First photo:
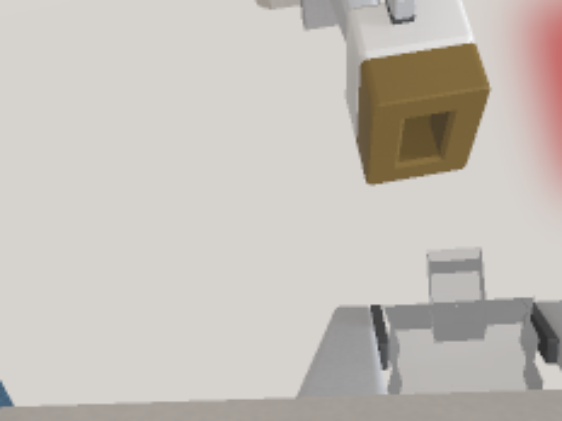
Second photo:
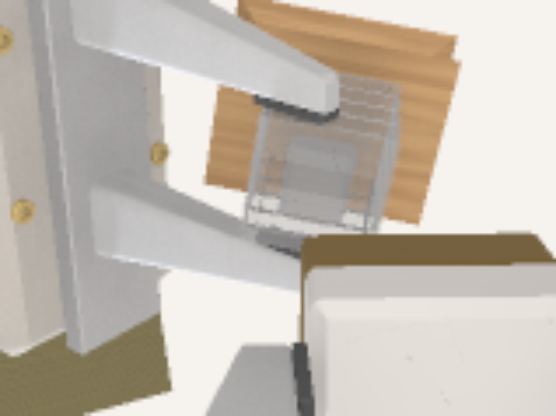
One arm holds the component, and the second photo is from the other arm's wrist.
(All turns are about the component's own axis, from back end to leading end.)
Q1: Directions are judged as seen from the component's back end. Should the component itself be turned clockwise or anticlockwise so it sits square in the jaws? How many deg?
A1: 10° clockwise
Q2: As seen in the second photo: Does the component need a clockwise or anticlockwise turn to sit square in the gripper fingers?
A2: anticlockwise
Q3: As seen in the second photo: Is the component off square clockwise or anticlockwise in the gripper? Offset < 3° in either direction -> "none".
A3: clockwise
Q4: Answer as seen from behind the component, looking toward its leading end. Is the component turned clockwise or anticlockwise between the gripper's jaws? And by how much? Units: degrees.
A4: 10° anticlockwise
